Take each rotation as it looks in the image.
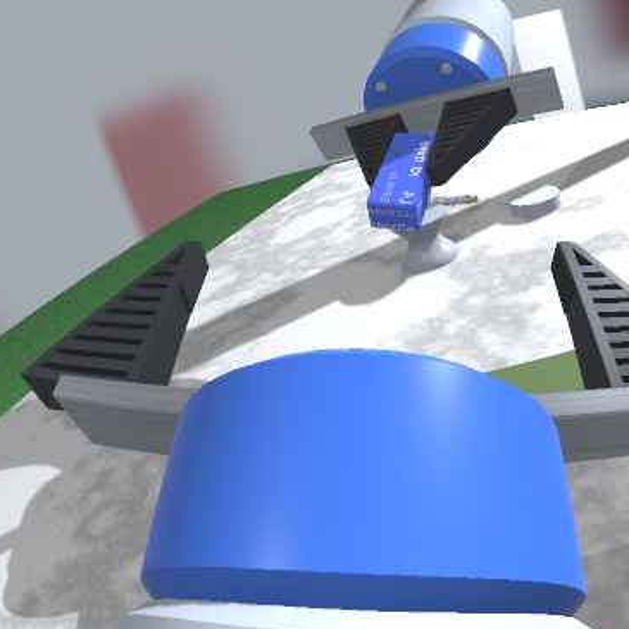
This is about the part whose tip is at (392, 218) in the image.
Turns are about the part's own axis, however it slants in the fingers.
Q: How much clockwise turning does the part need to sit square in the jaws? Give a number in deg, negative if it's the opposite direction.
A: -18

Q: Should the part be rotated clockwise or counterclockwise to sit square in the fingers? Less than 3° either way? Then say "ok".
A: counterclockwise

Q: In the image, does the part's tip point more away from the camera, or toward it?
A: toward
